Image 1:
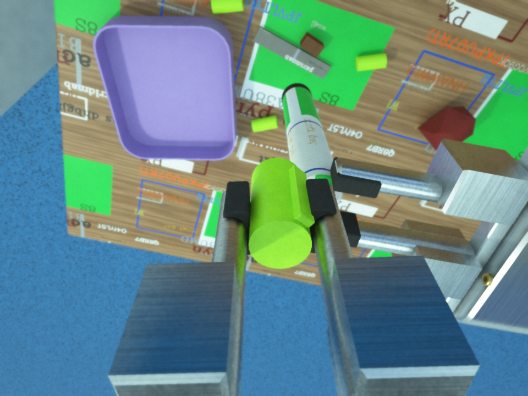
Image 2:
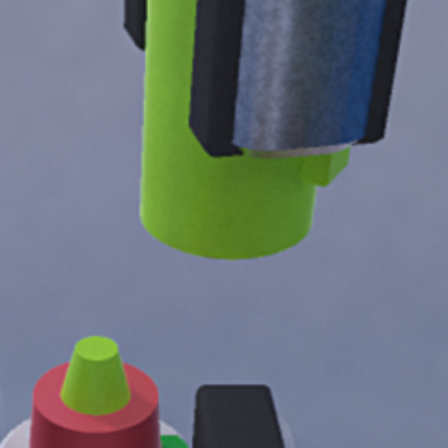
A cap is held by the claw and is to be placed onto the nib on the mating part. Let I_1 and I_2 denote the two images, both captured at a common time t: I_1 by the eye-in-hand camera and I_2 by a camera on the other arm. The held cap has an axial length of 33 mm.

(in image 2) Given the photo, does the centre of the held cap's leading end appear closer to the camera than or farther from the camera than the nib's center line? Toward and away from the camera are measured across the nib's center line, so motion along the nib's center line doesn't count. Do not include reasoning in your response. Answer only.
Farther
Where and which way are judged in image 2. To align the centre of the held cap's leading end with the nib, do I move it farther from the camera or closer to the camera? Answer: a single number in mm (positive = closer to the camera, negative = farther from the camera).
21
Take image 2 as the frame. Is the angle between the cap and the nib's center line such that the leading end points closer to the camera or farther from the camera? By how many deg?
0°
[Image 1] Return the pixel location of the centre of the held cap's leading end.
(276, 179)
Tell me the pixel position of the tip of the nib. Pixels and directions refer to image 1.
(323, 214)
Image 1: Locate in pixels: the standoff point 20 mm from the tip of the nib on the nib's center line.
(332, 252)
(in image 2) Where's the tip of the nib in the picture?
(96, 348)
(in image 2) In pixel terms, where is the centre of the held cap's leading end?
(225, 218)
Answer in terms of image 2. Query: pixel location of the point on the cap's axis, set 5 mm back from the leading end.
(229, 170)
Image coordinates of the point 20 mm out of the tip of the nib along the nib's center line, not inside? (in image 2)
(100, 127)
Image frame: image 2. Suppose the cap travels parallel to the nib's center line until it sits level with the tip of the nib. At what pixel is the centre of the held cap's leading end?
(224, 234)
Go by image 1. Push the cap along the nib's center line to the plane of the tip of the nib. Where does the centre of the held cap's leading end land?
(276, 176)
